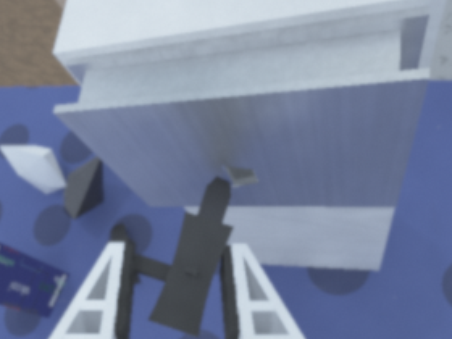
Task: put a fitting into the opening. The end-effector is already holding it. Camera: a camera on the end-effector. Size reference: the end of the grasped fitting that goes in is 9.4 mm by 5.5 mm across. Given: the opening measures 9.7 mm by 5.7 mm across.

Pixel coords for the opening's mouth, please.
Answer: (241, 176)
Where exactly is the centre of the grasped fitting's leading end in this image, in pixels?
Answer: (222, 182)
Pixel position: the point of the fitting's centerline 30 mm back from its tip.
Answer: (179, 311)
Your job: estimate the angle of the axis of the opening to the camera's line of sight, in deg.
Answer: 64°
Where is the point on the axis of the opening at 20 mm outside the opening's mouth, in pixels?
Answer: (230, 263)
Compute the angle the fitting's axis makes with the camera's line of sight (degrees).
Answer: 70°
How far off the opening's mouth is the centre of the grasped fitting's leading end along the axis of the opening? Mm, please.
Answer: 1.9 mm
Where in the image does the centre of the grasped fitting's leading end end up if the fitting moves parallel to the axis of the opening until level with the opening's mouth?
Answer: (223, 174)
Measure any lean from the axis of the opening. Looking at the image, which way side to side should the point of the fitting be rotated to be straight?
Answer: Left
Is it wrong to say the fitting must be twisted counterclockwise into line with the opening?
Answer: No
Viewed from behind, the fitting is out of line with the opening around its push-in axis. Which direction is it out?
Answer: Clockwise
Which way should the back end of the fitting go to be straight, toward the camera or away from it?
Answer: Toward the camera, by 4°.
